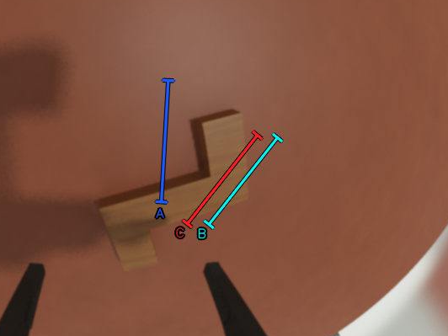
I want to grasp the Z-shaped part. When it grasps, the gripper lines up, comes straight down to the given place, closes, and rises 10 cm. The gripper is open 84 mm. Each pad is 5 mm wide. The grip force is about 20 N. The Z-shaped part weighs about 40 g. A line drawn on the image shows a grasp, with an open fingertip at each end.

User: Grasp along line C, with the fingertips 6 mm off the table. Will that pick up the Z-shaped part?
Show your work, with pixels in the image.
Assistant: Open fingertips: (187, 223) and (257, 135)
Way in: clear.
The fingers overlap it by 8 mm from their tips.
They meet a corner or a slope.
That's too steep for friction to hold.
Answer: No.
